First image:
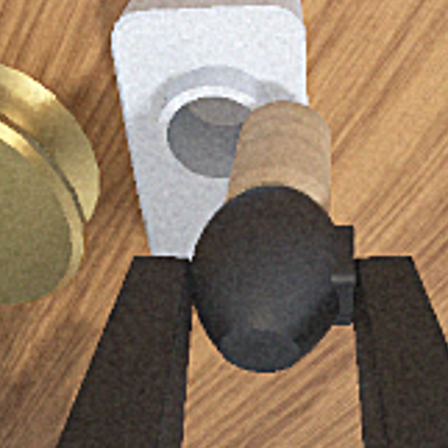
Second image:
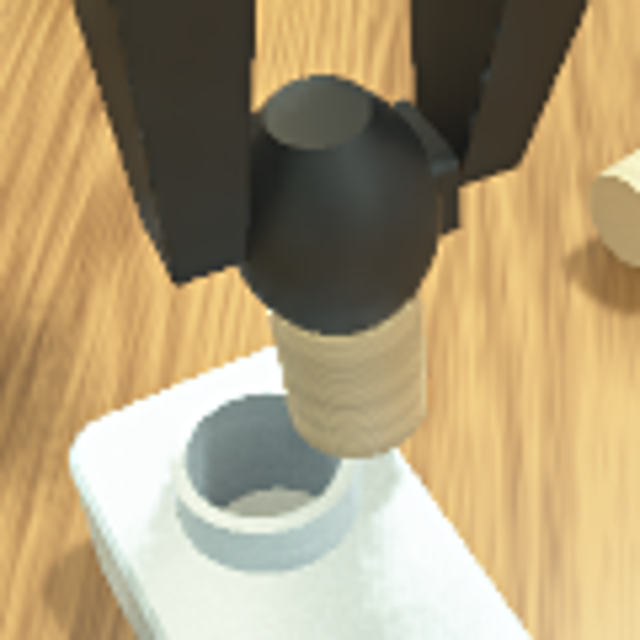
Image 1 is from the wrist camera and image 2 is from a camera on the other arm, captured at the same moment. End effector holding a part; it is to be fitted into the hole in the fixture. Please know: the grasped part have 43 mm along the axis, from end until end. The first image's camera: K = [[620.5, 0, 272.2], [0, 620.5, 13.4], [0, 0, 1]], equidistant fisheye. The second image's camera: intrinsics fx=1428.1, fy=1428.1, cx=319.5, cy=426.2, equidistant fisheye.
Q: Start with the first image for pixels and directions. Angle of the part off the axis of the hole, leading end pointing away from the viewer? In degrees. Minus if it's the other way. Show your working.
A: If it were straight, the part would be seen about 33° from end-on
It's seen about 36° from end-on
Its tail end leans 36 - 33 = 3° away from the viewer, so its leading end points toward the viewer
=> -3

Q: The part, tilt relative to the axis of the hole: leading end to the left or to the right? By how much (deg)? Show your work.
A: Leading end at x=285, y=136
30 mm back along its center line: x=269, y=270
If it were straight, that would be at x=289, y=262
The difference has a component of 19.2 px to the left
At about 7.86 px/mm, that's 19.2 / 7.86 = 2.4 mm
Its tail end leans asin(2.4 / 30) = 5° that way, so its leading end points to the right
=> Right, 5 degrees

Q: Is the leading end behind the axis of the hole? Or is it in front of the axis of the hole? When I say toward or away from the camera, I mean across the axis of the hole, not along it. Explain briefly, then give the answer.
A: The first image: leading end at x=285, y=136, hole at x=215, y=138
The second image: leading end at x=358, y=402, hole at x=262, y=453
Let g be the gap along the axis, d the offset away from the first image's camera, and s the offset to the right in the first image
s ≈ 11.7 mm
In the first image it looks -2.0 mm out along the axis: 0.55 g + 0.83 d - 0.08 s = -2.0
In the second image it looks 4.1 mm out along the axis: 0.61 g - 0.77 d + 0.19 s = 4.1
Solving: g = 0.8 mm, d = -1.8 mm
=> In front
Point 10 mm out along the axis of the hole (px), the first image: x=210, y=173
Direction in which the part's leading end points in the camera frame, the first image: [0.08, -0.41, 0.91]
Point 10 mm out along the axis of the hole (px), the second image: x=255, y=392
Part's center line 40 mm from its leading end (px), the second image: x=321, y=136
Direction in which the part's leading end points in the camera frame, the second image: [0.10, 0.56, 0.82]
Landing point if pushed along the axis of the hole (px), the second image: x=359, y=407
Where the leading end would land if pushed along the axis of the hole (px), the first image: x=285, y=133

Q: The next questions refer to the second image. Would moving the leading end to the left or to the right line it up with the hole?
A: Left

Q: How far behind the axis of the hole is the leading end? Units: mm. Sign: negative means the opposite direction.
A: +5.2

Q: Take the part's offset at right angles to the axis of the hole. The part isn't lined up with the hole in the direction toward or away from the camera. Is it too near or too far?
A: Too far

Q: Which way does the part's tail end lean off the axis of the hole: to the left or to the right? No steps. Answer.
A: Left
